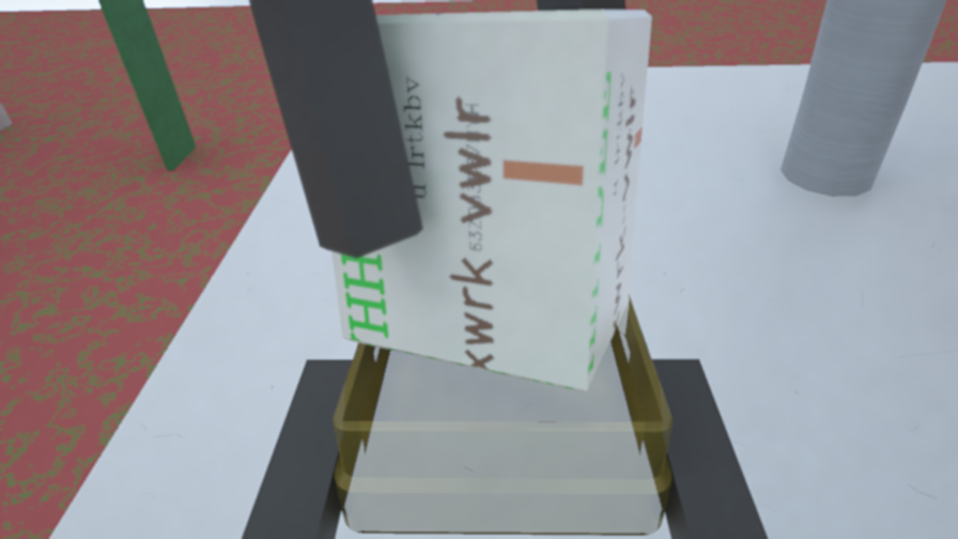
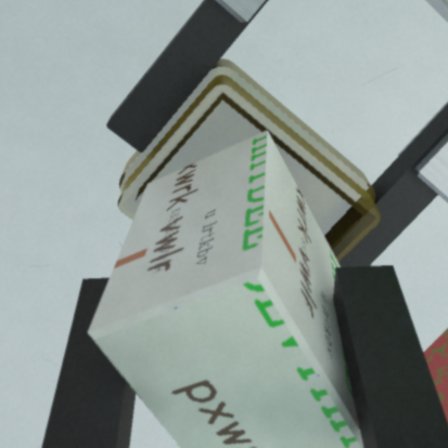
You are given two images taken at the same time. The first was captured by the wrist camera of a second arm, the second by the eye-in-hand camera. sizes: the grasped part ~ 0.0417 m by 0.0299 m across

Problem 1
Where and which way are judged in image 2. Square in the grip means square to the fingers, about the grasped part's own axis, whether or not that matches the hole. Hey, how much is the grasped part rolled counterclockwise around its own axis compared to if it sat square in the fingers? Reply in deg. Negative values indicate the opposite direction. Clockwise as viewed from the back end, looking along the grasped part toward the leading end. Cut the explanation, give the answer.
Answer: 25
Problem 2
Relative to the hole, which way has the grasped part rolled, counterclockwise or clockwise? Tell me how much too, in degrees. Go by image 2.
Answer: 22° clockwise
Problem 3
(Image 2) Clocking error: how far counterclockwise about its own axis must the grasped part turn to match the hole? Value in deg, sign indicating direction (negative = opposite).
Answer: 22
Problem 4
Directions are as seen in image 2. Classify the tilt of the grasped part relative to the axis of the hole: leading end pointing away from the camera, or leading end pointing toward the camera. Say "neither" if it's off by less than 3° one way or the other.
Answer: Toward
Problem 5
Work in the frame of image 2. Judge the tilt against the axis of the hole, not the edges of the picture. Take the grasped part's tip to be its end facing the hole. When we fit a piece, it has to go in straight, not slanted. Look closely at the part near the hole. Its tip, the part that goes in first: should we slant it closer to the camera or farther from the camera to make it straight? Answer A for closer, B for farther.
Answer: B
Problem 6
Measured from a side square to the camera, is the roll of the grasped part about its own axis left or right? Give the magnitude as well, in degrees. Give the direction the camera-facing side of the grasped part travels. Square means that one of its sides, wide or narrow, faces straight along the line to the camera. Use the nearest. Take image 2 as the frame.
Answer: 31° left
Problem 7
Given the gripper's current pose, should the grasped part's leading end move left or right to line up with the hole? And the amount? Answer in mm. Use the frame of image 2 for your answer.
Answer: 0.6 mm right
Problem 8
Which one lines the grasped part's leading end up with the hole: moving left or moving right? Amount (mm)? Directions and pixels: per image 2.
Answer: 0.6 mm right
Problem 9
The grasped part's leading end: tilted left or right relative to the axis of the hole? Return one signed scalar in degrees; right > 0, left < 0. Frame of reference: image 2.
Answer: 5
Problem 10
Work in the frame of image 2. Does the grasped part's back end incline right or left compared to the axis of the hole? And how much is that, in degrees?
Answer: 5° left
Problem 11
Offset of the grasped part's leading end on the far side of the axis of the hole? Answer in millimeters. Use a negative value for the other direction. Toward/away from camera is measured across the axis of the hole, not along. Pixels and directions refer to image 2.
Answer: 2.8
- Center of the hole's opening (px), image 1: (501, 346)
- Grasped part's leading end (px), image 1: (491, 324)
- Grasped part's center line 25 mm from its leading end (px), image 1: (489, 186)
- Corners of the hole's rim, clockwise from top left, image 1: (390, 296), (612, 295), (647, 412), (357, 411)
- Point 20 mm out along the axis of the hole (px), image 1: (500, 245)
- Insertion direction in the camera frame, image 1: [0.02, 0.86, 0.51]
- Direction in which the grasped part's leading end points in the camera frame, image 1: [0.02, 0.92, 0.39]
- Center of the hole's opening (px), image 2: (249, 211)
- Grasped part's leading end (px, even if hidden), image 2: (249, 228)
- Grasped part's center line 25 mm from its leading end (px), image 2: (243, 297)
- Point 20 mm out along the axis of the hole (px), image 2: (254, 253)
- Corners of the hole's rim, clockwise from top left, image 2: (222, 102), (364, 218), (273, 307), (133, 204)
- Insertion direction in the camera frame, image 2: [-0.01, -0.37, 0.93]
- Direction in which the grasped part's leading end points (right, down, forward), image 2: [0.08, -0.47, 0.88]
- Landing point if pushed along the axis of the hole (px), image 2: (248, 222)
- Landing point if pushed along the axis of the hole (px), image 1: (491, 338)
